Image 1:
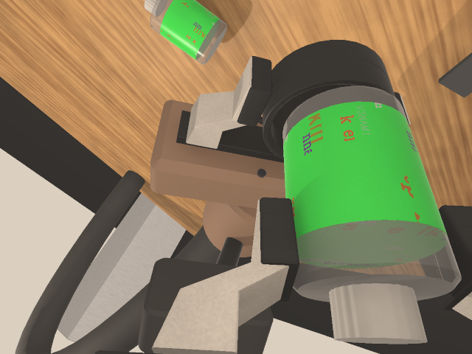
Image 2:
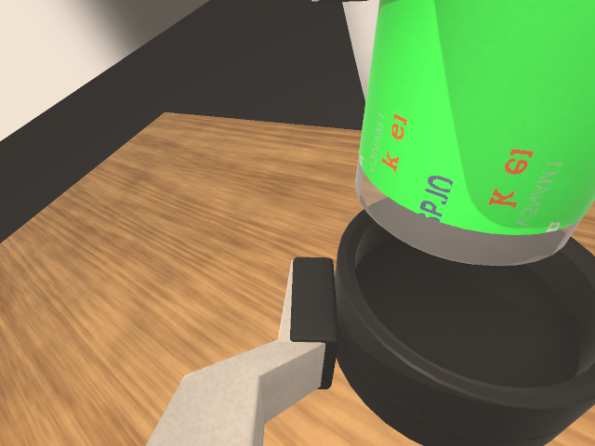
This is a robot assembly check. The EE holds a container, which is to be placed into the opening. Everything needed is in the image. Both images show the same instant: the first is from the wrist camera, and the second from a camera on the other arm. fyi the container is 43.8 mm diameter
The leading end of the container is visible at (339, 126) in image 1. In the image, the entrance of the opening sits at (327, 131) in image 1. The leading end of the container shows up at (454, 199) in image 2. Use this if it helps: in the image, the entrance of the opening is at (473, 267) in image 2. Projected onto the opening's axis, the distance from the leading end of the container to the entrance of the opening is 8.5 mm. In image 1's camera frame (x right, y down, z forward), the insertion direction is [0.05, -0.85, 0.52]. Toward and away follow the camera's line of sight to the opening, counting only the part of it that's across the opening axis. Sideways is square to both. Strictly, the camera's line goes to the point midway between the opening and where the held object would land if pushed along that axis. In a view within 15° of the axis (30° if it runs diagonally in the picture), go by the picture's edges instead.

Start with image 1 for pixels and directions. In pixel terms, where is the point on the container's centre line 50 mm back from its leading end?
(362, 253)
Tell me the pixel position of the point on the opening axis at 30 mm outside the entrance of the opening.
(336, 191)
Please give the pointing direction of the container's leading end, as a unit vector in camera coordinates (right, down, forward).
[0.05, -0.85, 0.53]
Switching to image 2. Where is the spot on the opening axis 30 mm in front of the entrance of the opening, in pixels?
(535, 137)
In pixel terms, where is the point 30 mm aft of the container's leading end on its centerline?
(505, 55)
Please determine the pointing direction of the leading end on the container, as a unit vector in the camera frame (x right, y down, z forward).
[-0.01, 0.77, 0.64]
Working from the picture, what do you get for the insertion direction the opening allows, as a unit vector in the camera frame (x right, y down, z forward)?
[-0.01, 0.76, 0.65]
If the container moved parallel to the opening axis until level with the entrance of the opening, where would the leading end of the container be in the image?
(443, 228)
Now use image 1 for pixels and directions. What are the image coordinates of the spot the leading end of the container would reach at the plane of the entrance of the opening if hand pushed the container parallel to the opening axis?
(336, 110)
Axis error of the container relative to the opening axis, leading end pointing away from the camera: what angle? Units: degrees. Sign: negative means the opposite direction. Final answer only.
0
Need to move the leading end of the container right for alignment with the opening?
no
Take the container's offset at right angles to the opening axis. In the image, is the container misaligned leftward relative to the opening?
No
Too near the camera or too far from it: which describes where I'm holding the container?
Too near the camera.
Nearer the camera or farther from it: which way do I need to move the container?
Farther from it.
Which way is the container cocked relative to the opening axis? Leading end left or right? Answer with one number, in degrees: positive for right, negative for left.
0
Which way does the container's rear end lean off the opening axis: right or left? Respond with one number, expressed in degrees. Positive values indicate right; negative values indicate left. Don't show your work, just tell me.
0
